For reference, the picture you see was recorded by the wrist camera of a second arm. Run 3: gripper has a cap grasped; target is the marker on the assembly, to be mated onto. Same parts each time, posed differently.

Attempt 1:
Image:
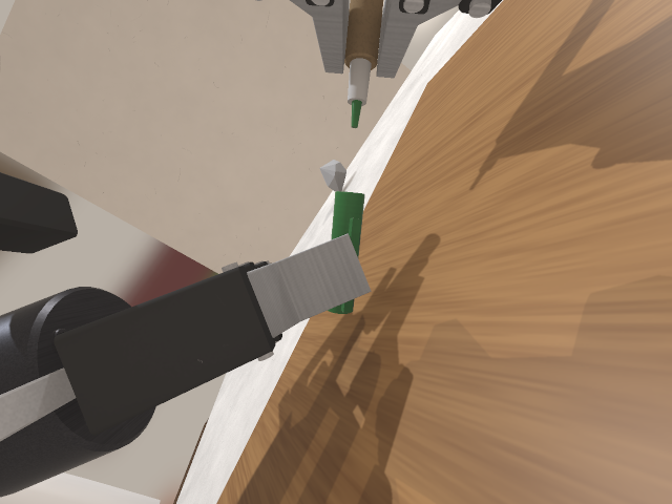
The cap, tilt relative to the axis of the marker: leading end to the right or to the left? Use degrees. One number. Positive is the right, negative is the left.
-0.2

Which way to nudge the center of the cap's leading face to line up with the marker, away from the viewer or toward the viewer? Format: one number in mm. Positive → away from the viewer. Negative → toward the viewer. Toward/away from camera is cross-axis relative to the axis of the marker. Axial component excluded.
-1.7

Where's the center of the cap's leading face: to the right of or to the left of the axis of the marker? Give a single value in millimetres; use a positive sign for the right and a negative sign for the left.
+0.7
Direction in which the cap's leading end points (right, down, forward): [0.09, -0.99, -0.15]

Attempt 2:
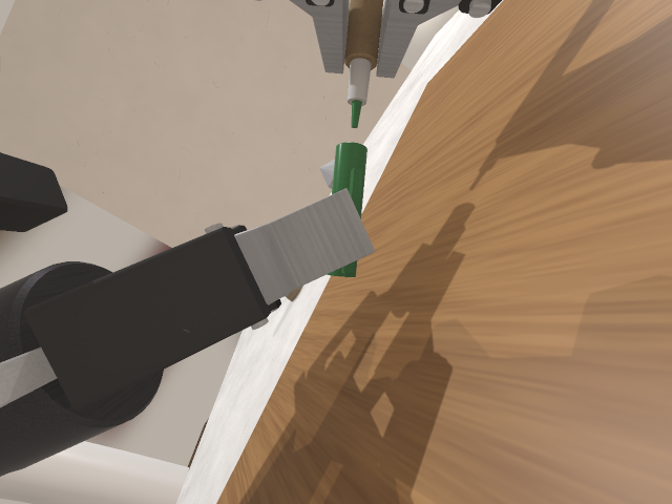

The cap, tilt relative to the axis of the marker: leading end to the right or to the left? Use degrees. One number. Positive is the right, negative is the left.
-0.4

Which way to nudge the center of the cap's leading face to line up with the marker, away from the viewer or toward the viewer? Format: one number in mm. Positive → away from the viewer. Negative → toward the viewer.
+3.5

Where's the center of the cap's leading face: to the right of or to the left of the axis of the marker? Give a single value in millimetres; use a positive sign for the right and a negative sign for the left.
-0.2
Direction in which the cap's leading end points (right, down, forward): [0.09, -1.00, 0.01]

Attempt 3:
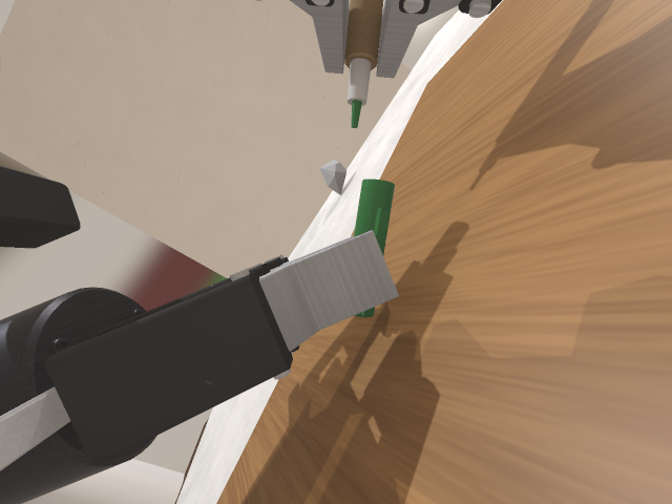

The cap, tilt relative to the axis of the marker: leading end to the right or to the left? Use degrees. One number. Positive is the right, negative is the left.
+3.1

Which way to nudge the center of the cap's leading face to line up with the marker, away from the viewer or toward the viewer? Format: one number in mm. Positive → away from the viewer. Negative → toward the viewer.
+8.2

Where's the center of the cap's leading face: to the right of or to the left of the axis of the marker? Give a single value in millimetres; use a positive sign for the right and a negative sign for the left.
+10.1
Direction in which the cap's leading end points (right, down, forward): [0.15, -0.99, -0.08]

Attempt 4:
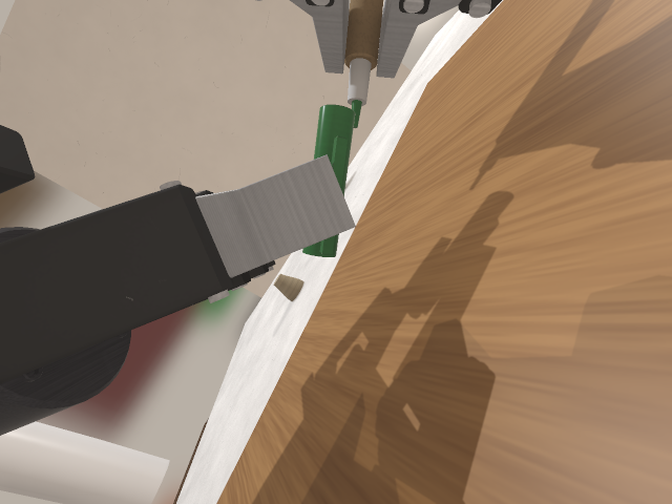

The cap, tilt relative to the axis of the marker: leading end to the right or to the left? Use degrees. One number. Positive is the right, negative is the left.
+2.1

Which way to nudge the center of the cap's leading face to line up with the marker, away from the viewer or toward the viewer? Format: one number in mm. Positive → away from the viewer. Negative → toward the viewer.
+16.0

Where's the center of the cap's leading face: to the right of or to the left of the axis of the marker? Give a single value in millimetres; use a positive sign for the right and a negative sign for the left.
-6.0
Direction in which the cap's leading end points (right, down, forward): [0.13, -0.98, -0.13]

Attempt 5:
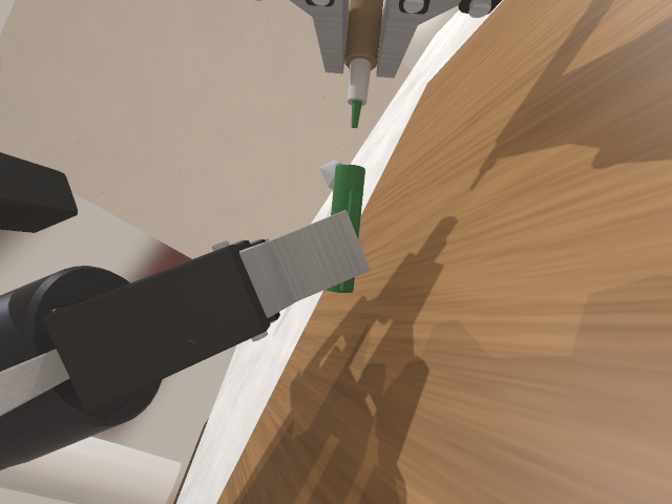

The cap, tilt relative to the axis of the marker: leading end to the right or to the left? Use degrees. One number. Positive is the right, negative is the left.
0.0

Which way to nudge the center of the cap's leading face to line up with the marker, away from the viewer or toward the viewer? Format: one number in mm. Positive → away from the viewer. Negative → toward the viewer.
0.0

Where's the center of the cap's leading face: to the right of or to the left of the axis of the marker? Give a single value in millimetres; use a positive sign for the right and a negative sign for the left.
0.0
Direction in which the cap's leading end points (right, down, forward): [0.10, -0.99, -0.05]

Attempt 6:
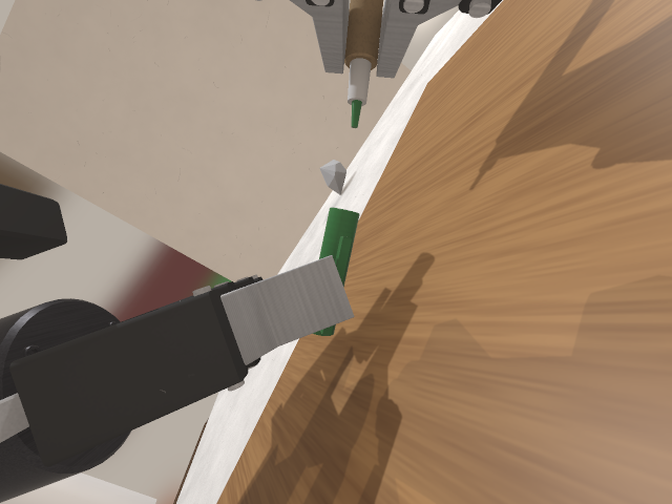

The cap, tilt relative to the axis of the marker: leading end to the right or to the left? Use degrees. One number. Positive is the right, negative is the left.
+6.5

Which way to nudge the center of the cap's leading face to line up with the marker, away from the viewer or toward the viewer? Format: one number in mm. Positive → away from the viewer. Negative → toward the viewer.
+2.1

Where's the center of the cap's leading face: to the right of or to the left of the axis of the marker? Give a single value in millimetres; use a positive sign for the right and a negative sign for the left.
-0.5
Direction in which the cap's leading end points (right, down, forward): [0.21, -0.98, -0.08]

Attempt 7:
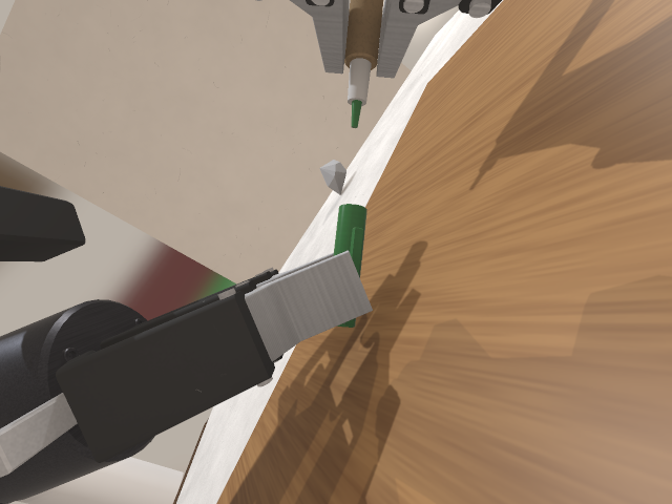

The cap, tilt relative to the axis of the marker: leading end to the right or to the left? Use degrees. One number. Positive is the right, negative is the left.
+0.7

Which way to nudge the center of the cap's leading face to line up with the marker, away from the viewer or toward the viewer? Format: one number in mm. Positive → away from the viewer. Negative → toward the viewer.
-7.4

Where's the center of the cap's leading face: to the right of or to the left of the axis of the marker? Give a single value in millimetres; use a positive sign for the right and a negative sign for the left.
+2.4
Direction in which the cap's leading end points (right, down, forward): [0.11, -0.98, 0.13]

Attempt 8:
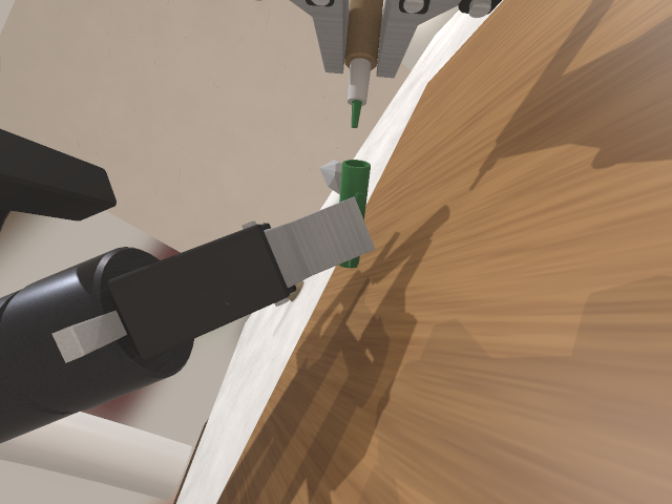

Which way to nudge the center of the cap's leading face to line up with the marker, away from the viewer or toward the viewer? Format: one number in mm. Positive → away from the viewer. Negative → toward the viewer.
-5.4

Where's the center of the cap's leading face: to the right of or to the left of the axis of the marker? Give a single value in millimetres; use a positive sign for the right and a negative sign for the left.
+2.0
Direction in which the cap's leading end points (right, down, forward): [0.06, -0.84, -0.54]
